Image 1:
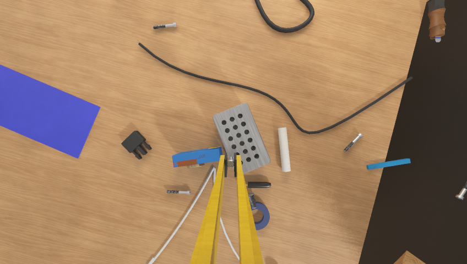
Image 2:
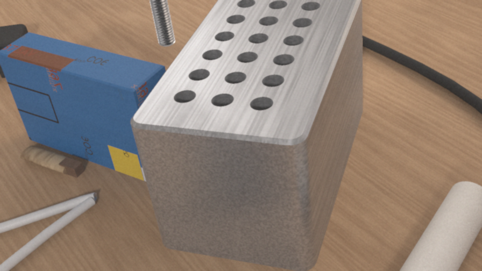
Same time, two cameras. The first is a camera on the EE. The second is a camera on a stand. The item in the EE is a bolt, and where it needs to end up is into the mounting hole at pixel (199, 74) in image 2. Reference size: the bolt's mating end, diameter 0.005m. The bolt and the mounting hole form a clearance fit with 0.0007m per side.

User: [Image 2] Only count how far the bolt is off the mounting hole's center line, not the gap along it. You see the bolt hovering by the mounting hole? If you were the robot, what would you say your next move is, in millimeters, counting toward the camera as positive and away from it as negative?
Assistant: +4 mm
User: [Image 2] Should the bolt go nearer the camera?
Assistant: Yes
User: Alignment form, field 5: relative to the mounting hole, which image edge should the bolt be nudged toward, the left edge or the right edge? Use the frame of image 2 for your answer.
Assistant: Right edge
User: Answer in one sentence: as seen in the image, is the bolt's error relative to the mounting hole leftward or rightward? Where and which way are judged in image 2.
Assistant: Its error is leftward.
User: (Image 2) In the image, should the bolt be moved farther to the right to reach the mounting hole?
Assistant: Yes
